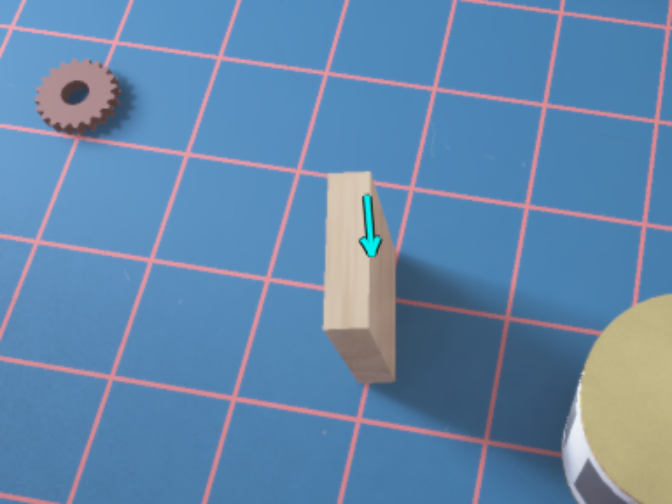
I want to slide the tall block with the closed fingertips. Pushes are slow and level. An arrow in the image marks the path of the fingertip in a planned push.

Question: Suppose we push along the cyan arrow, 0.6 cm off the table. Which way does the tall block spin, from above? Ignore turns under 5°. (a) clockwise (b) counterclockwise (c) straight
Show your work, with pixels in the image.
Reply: The push goes from [367, 197] to [371, 253].
In the image, it goes mostly down.
The center of mass is at [364, 285]. Projected to the push's height, it's at [375, 311].
The push's line passes through the center of mass.
Pushing down, through the center of mass, slides it with almost no turn.
Answer: c
